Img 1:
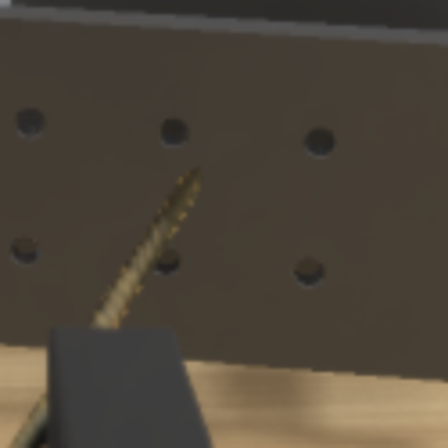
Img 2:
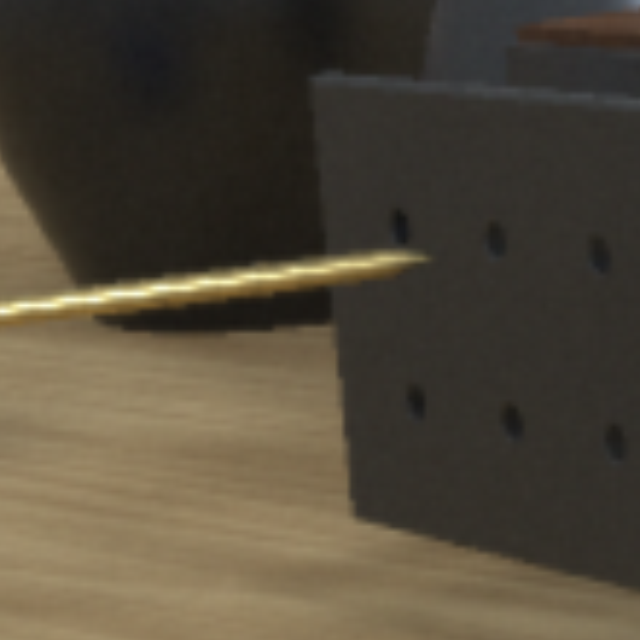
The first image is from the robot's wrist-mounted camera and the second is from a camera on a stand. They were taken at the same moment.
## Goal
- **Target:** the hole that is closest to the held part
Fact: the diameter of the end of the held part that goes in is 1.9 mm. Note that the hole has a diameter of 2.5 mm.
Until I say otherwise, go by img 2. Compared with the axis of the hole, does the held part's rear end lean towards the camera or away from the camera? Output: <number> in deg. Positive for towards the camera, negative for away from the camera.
-17
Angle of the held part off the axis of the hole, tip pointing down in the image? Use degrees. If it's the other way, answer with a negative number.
3
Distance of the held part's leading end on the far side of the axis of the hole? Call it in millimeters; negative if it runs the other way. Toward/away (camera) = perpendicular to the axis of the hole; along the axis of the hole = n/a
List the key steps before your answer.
Img 2: tip at x=433, y=257, hole at x=494, y=240
Img 1: tip at x=200, y=168, hole at x=173, y=133
Let g be the gap along the axis, d the offset away from img 2's camera, and s the offset downward in img 2
s ≈ 0.4 mm
In img 2 it looks 4.2 mm out along the axis: 0.85 g + 0.52 d = 4.2
In img 1 it looks 2.0 mm across the axis (right is positive): -1.0 d + 0.06 s = 2.0
Solving: g = 6.2 mm, d = -2.0 mm
Answer: -2.0
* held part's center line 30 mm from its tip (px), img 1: x=82, y=357
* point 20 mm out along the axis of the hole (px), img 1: x=180, y=252
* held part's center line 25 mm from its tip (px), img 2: x=59, y=305
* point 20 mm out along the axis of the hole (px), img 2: x=234, y=287
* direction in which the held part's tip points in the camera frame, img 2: [0.96, -0.12, 0.25]
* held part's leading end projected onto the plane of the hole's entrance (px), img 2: x=510, y=243
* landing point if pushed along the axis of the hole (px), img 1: x=197, y=135
